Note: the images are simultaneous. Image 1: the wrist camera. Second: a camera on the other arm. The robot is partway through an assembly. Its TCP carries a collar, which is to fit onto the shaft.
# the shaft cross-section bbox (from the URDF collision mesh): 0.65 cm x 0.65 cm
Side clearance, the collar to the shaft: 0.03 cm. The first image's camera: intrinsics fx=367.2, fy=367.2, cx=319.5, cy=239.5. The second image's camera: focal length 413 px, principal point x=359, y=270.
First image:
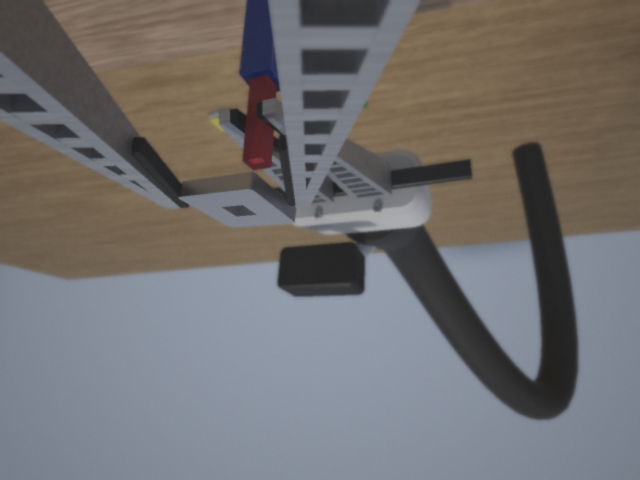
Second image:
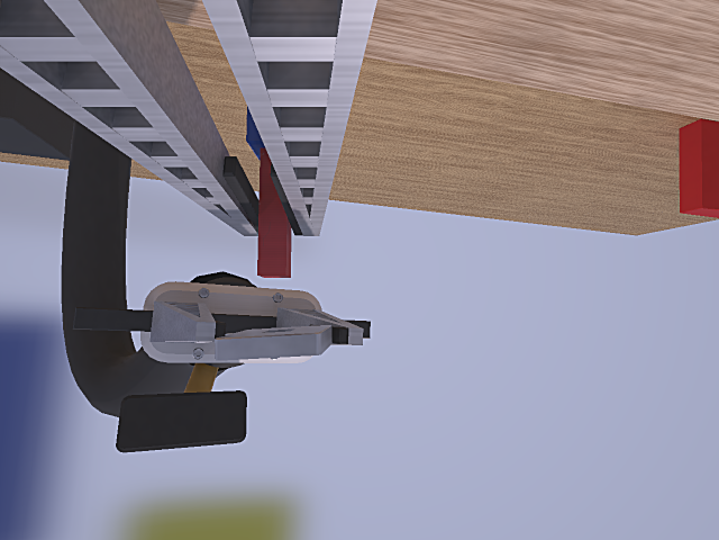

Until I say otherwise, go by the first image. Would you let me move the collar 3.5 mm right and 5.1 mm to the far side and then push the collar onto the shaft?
Not yet. Tilt the collar's tail end 4° right, pivoting on its leading end. Twist it 3° clockwise, as seen from its tail end. Then make that move, and push it straight on.

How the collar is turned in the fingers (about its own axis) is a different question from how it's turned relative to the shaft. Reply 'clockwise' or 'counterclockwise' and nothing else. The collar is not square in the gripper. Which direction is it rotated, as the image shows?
counterclockwise

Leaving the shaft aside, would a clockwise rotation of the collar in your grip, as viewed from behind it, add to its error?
No
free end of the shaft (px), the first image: x=257, y=164
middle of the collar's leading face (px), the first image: x=242, y=195
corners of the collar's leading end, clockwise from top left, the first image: x=180, y=180, x=254, y=170, x=298, y=208, x=233, y=213
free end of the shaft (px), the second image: x=274, y=276
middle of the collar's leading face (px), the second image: x=279, y=330
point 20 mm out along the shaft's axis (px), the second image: x=272, y=364
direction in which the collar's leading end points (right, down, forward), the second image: [-0.06, -1.00, 0.06]
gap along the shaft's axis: 12.8 mm
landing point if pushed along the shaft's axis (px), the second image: x=280, y=278
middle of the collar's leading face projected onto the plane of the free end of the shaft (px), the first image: x=245, y=154

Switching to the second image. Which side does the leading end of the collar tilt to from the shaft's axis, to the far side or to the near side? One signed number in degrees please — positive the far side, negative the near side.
-1

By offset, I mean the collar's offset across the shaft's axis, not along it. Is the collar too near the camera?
No
